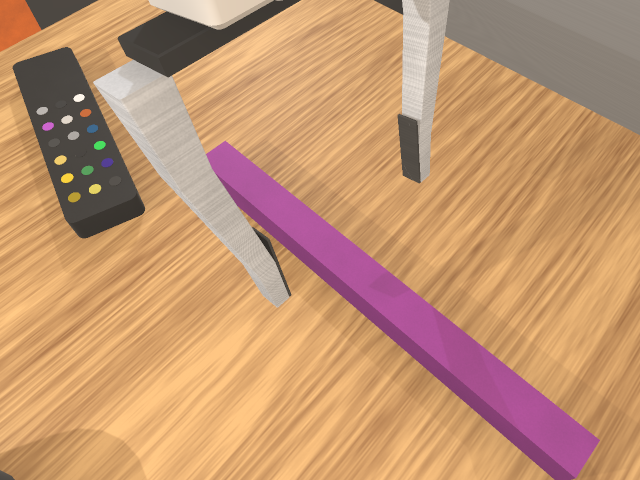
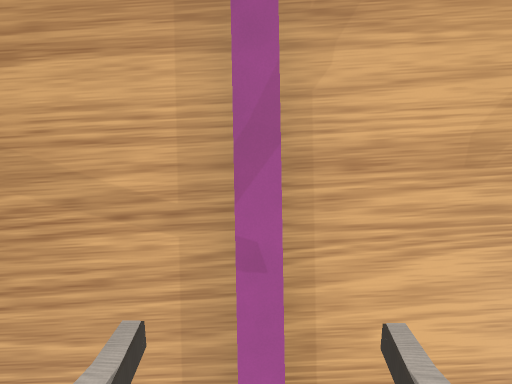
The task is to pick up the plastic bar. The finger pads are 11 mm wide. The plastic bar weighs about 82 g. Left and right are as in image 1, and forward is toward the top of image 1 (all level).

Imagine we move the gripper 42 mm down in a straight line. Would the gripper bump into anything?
No.
